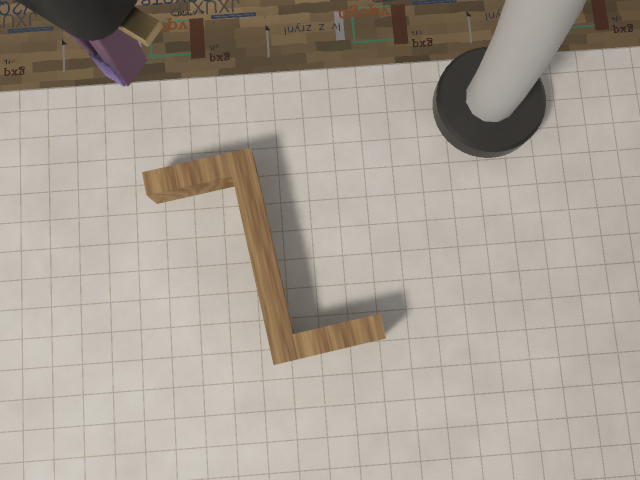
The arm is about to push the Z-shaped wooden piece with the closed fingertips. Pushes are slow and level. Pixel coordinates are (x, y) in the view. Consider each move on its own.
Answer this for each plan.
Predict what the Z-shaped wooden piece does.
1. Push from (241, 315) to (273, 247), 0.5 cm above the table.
It slides, and turns counterclockwise by about 20° (seen from above).
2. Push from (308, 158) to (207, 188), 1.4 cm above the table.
It slides, and turns counterclockwise by about 25° (seen from above).
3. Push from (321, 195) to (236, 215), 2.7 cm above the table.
It slides, and turns counterclockwise by about 20° (seen from above).
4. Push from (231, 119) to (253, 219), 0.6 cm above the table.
It slides along with almost no turn.
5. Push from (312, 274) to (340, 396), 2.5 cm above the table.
It slides, and turns clockwise by about 10° (seen from above).
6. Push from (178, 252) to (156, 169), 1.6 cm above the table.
It slides, and turns clockwise by about 10° (seen from above).
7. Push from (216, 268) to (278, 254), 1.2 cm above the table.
It slides along with almost no turn.
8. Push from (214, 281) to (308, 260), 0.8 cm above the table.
It slides, and turns counterclockwise by about 25° (seen from above).
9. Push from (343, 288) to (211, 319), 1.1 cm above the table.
It slides, and turns clockwise by about 35° (seen from above).
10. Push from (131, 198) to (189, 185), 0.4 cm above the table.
It slides, and turns clockwise by about 15° (seen from above).
